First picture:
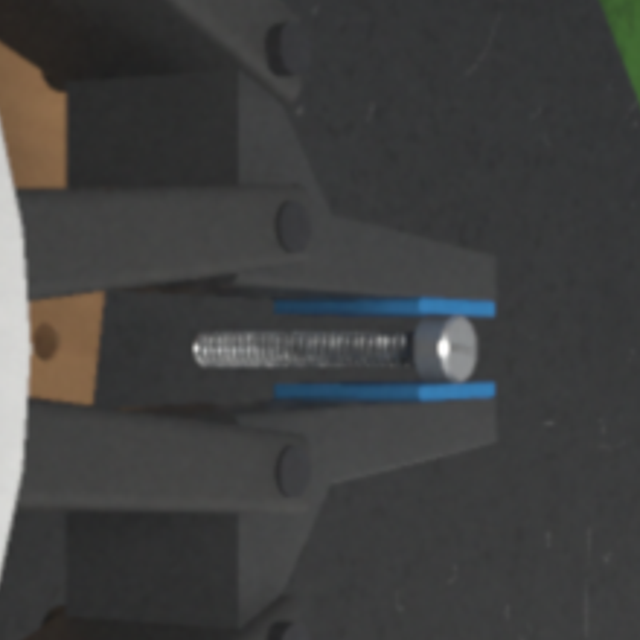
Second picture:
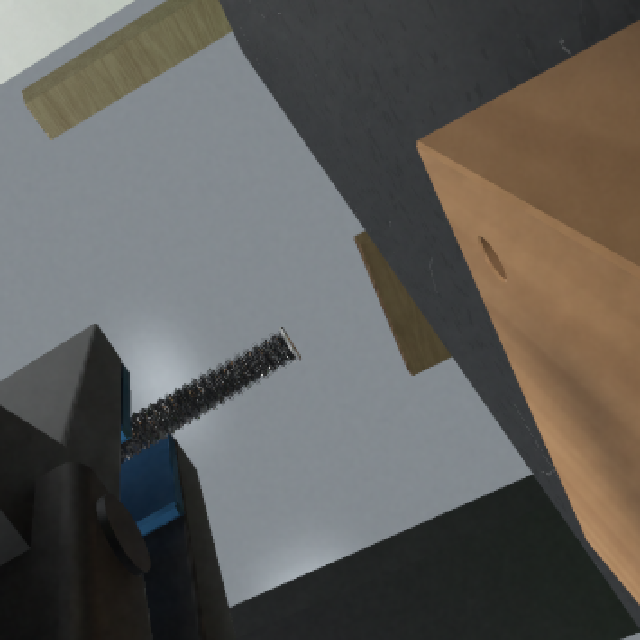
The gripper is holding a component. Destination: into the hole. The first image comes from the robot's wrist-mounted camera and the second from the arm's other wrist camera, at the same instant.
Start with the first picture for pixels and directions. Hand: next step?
Tilt the component's rear end 2 degrees down in the image and 3 degrees away from the camera, pivoting on its leading end. Shift the component 3 mm toward the camera. Then push it straight in.
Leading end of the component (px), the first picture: [203, 349]
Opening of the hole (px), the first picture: [46, 341]
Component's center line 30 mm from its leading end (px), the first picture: [432, 349]
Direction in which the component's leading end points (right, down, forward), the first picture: [-0.94, 0.00, 0.35]
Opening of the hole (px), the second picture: [491, 259]
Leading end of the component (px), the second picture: [292, 342]
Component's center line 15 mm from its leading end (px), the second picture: [161, 418]
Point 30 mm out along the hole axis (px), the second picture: [194, 408]
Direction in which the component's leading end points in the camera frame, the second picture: [0.84, -0.52, -0.16]
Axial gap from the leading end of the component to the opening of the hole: 19 mm
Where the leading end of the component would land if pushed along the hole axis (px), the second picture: [476, 249]
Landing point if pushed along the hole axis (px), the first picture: [66, 342]
